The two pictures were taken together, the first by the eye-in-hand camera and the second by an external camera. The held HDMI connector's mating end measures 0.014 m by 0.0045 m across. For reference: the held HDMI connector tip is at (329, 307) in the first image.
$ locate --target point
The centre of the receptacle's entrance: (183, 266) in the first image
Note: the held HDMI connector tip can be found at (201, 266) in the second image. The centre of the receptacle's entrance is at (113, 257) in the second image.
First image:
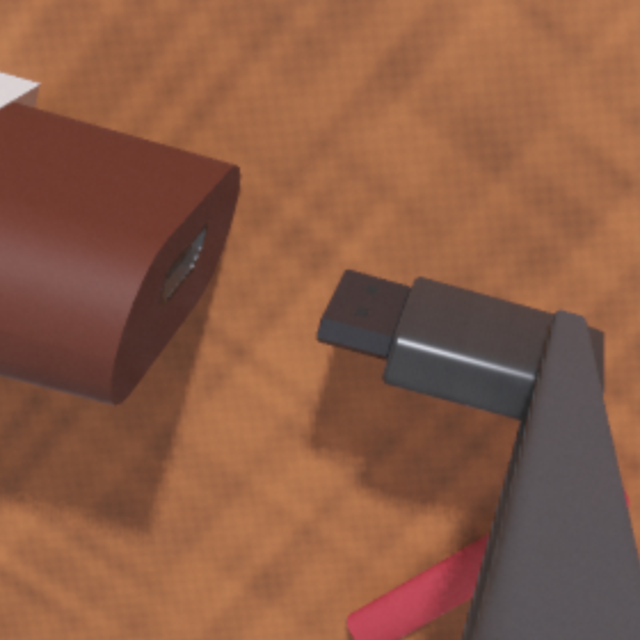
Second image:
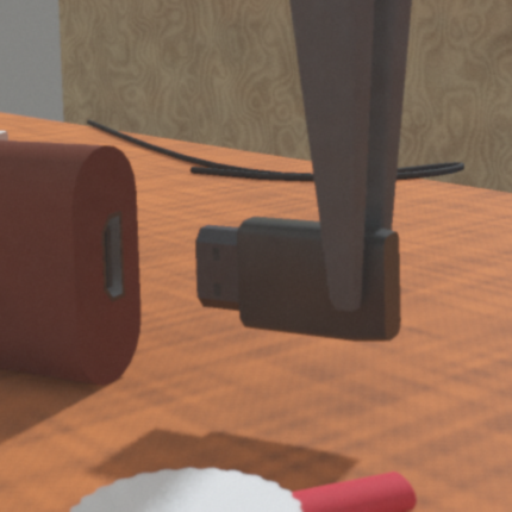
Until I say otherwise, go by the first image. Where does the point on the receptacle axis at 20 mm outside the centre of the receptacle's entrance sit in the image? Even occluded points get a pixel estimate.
(340, 309)
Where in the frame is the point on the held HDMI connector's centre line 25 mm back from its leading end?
(520, 359)
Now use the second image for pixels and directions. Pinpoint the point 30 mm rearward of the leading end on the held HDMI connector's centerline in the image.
(362, 283)
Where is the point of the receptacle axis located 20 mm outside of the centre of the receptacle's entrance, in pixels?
(209, 267)
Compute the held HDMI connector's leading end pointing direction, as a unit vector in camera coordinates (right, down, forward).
[-0.88, -0.02, 0.48]
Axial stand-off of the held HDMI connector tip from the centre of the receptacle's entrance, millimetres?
18.6 mm
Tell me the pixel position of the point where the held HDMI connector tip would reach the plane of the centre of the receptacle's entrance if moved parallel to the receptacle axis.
(112, 257)
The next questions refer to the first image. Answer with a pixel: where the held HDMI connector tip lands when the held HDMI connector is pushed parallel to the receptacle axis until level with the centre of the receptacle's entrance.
(183, 267)
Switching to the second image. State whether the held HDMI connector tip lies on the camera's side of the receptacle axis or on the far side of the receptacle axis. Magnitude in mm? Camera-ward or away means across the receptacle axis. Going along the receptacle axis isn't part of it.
camera's side, 0.1 mm
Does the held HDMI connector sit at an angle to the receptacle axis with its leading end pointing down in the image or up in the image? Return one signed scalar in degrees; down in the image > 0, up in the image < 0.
0
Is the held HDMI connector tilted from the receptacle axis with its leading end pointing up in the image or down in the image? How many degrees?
0°
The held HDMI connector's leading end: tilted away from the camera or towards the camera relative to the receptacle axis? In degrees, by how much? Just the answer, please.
0°
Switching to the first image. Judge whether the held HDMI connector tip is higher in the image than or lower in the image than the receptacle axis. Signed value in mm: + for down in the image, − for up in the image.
0.1
